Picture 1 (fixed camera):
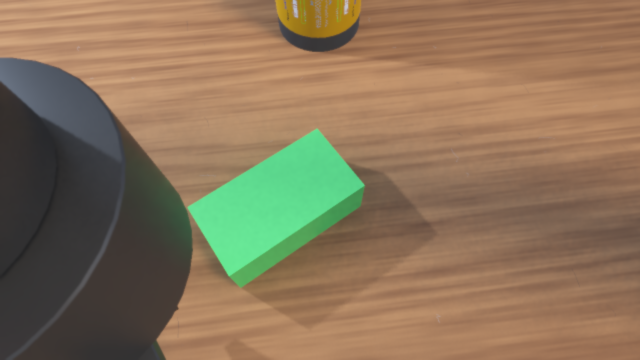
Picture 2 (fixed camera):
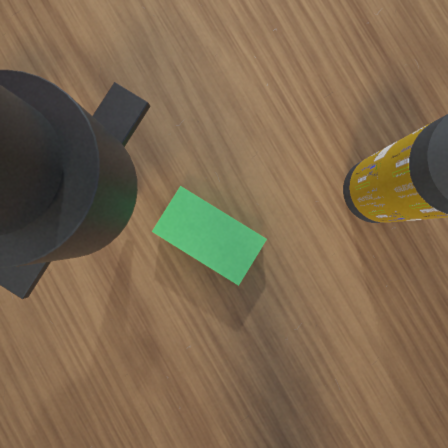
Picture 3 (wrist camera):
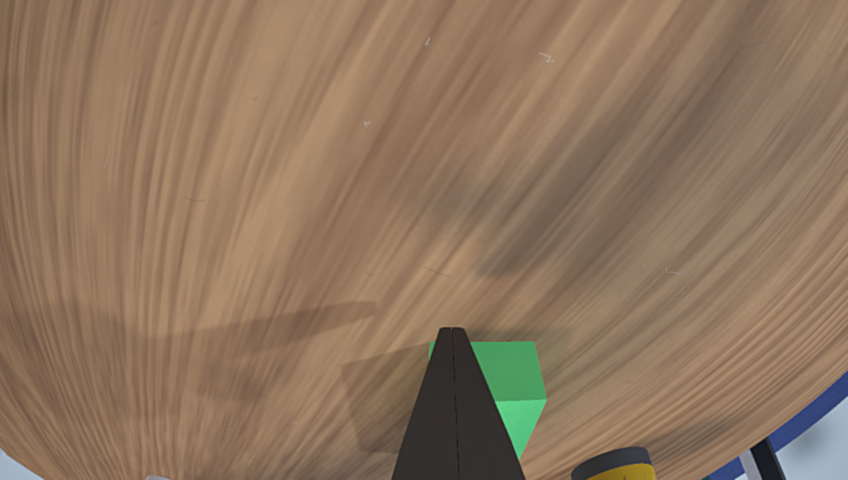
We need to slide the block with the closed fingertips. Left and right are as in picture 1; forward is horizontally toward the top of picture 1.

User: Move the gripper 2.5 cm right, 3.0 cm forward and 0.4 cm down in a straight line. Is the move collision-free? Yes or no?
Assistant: No
